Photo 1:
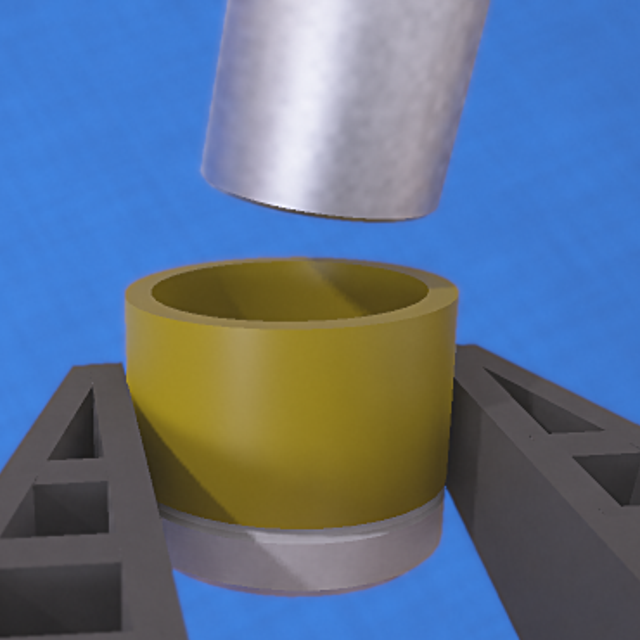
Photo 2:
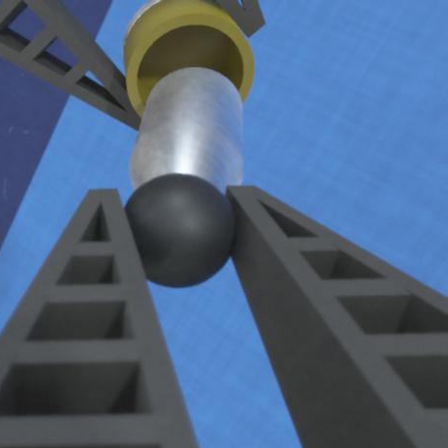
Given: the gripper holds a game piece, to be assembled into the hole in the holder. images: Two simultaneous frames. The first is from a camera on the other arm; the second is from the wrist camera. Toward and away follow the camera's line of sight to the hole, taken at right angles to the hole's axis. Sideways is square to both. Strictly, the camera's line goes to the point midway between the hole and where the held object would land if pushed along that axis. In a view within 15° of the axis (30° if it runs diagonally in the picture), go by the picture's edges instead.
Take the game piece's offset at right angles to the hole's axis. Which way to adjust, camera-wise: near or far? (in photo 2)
Near.
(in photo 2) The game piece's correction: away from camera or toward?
Toward the camera.
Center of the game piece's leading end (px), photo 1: (316, 191)
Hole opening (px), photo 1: (286, 288)
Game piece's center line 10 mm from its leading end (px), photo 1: (339, 78)
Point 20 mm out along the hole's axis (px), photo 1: (291, 54)
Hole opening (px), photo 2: (189, 77)
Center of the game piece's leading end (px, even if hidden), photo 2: (193, 112)
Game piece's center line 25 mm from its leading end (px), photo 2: (185, 164)
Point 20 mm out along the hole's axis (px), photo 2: (202, 111)
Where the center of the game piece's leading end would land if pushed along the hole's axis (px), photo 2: (188, 99)
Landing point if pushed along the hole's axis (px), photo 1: (313, 277)
